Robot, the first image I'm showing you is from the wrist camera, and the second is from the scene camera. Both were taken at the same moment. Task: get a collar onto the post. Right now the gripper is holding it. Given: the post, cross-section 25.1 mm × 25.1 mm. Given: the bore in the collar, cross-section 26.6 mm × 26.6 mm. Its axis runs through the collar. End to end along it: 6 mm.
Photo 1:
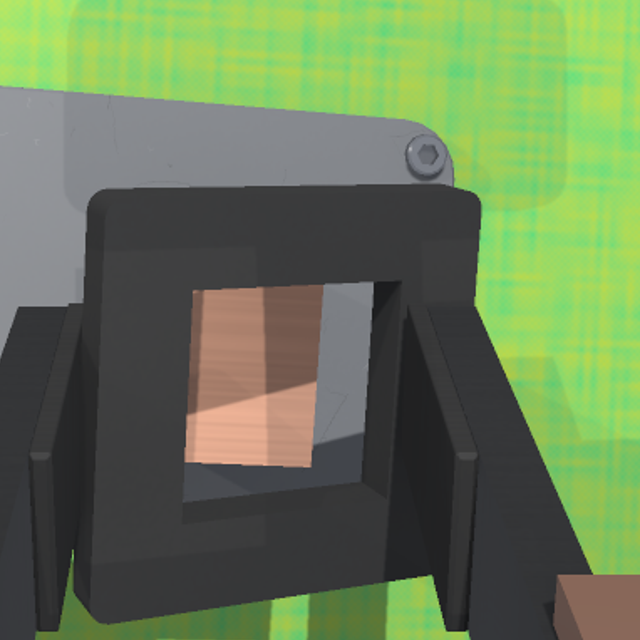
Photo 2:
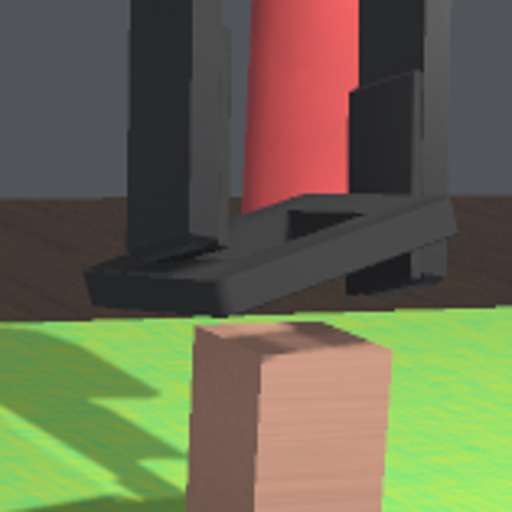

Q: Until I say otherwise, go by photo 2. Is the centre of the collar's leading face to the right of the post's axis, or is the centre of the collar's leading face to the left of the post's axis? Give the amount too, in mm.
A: 4 mm left

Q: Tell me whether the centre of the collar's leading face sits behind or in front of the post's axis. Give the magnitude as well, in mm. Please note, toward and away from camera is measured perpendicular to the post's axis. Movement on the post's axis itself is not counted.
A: 1 mm in front

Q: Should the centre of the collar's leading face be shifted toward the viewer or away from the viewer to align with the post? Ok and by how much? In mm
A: 1 mm away

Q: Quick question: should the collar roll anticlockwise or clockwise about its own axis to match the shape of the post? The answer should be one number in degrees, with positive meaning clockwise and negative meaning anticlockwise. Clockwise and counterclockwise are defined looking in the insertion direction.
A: +3.8

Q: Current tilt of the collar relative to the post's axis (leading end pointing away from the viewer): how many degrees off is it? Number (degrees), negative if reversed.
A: +1.2

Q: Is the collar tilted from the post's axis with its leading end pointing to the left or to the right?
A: right

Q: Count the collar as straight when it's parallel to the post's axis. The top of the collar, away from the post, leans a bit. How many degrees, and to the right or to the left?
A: 17.5° to the left
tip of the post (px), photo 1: [220, 363]
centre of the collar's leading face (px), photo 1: [270, 384]
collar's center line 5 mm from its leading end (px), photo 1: [289, 396]
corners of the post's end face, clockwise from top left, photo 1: [128, 257], [324, 269], [310, 467], [113, 459]
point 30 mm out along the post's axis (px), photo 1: [266, 399]
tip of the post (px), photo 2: [292, 337]
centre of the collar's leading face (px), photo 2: [272, 270]
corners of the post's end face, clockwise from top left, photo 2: [194, 324], [321, 321], [392, 350], [262, 354]
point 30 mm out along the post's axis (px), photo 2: [303, 158]
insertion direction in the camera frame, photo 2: [-0.08, 0.94, 0.33]
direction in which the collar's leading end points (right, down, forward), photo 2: [0.22, 0.91, 0.37]
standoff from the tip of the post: 11 mm
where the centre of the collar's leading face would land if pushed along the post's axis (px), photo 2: [268, 337]
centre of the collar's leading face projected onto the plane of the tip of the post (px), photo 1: [252, 372]
